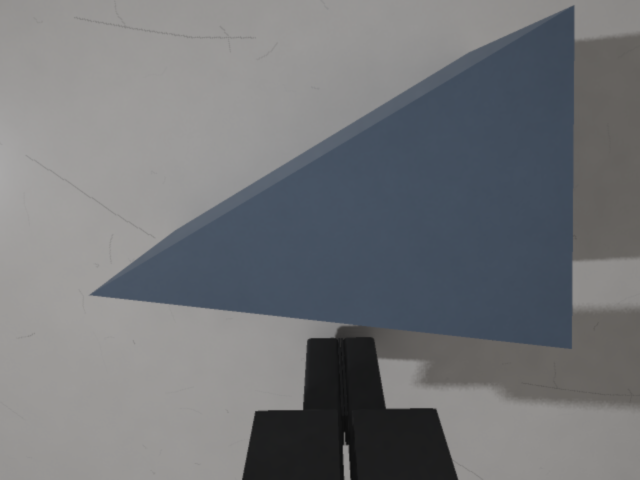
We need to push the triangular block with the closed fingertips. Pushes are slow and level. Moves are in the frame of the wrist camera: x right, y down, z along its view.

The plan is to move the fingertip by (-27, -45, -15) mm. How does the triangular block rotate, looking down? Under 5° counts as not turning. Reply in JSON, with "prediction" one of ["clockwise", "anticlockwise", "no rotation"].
{"prediction": "clockwise"}
